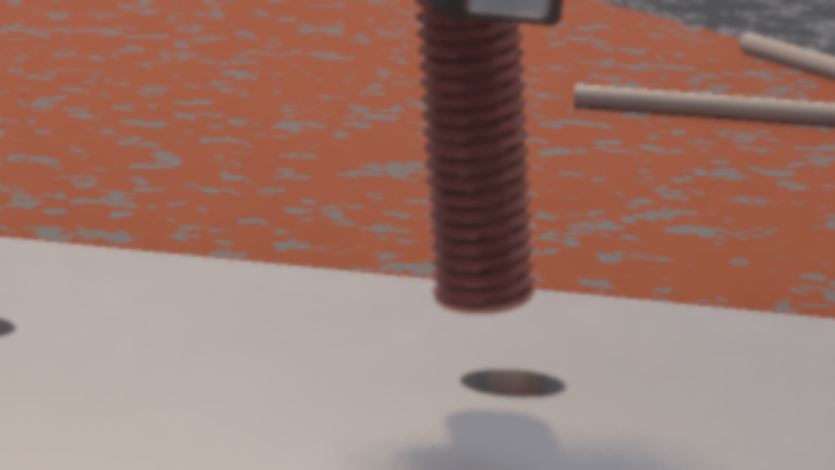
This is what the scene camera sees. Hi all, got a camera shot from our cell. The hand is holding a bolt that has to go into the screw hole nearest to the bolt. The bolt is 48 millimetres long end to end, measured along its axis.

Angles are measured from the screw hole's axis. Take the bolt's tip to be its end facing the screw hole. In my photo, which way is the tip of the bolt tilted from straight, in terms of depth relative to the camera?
Away from the camera
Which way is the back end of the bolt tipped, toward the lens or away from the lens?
Toward the lens
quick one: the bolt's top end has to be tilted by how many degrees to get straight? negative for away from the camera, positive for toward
-7.4°
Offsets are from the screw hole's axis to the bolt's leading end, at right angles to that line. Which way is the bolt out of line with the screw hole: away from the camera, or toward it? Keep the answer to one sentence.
It is out of line toward the camera.
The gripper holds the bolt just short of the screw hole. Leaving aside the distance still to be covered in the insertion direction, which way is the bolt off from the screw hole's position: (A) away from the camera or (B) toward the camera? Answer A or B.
B
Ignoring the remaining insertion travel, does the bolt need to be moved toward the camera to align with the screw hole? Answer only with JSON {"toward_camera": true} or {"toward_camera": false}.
{"toward_camera": false}
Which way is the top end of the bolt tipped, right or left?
It's tipped left.
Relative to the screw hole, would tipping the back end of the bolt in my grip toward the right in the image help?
Yes
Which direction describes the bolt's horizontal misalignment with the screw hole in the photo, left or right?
Left
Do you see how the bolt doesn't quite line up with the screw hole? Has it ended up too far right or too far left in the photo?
It's ended up too far left.
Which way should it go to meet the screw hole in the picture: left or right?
Right
